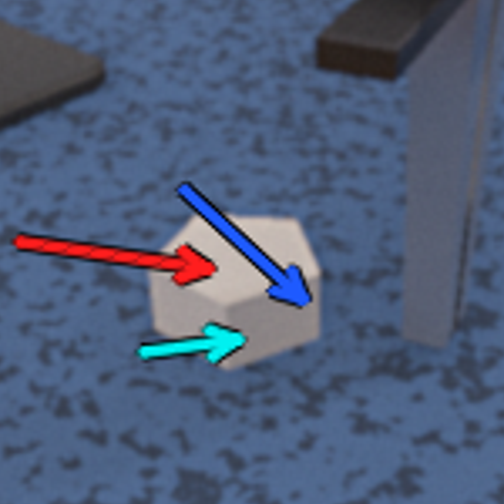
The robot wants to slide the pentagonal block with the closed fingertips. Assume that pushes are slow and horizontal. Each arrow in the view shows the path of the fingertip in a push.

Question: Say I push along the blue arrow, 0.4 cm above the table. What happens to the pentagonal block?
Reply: It slides, and turns clockwise by about 35° (seen from above).
